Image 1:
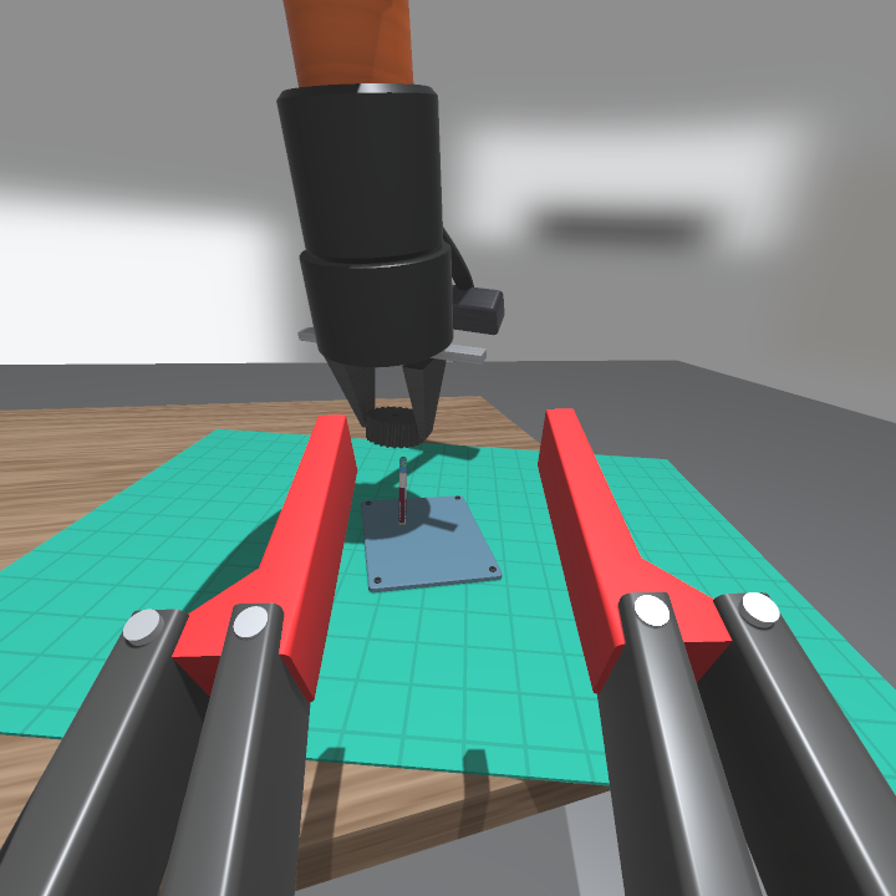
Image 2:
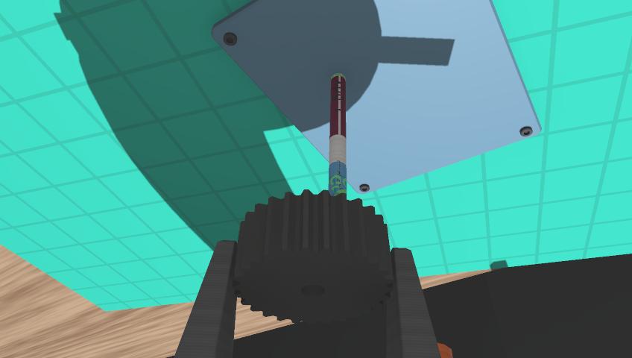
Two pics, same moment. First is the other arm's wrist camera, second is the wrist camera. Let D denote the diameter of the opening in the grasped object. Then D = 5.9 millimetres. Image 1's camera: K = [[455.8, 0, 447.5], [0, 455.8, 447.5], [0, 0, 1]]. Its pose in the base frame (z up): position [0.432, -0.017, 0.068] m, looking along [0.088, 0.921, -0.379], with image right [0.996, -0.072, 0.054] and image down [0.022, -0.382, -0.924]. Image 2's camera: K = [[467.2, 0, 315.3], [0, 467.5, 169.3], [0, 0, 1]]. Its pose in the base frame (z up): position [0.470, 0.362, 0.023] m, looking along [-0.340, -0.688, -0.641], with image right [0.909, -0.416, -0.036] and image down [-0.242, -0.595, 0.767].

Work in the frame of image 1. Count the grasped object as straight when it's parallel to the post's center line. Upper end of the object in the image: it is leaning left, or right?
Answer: right

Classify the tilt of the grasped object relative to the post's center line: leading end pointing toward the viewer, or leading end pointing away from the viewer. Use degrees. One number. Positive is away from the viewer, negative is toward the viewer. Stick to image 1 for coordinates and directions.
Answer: 0

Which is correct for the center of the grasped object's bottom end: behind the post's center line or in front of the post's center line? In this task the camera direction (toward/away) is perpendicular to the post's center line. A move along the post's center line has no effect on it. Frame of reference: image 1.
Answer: Behind

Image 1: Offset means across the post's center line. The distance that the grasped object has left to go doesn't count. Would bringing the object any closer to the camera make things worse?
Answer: No

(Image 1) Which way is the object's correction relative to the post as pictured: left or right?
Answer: Right

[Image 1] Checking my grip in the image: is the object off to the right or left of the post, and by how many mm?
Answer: Left, 5.6 mm

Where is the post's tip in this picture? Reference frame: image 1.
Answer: [403, 457]

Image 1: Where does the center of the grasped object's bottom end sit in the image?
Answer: [395, 437]

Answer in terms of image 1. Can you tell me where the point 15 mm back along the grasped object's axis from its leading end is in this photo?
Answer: [396, 416]

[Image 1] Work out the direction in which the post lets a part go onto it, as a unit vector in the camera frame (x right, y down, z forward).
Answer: [-0.05, 0.92, 0.38]

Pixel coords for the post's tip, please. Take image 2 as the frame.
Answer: [337, 195]

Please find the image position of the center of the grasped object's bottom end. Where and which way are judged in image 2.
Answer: [313, 235]

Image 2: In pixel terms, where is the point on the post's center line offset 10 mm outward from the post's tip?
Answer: [337, 226]

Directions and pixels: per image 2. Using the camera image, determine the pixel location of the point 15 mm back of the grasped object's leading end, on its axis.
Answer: [313, 288]

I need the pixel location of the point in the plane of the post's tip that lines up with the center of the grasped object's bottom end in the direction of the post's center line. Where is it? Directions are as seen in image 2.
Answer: [315, 195]

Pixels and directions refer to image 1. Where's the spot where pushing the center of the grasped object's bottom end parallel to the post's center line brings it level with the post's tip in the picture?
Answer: [395, 455]

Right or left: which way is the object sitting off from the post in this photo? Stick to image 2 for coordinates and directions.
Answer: left

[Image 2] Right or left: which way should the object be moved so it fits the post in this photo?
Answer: right
